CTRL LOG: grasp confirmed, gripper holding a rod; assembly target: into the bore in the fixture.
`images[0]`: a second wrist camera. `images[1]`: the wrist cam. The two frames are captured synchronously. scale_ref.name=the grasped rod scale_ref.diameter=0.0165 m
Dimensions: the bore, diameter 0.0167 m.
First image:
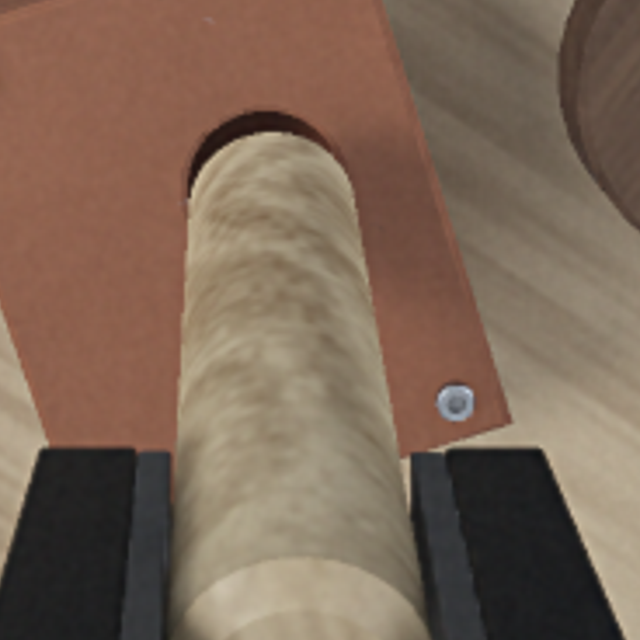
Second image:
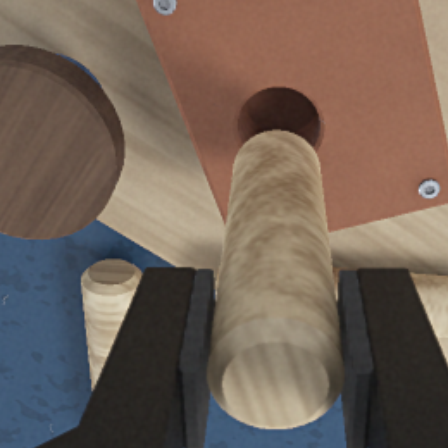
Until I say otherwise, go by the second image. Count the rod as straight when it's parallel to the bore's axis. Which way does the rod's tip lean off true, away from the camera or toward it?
Away
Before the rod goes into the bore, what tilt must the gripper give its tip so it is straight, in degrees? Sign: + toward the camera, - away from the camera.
+5°
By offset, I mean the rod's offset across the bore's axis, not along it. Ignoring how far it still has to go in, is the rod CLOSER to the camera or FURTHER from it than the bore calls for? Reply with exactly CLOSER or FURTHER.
FURTHER
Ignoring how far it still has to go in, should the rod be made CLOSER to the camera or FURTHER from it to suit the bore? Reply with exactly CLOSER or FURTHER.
CLOSER
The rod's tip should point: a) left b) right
b
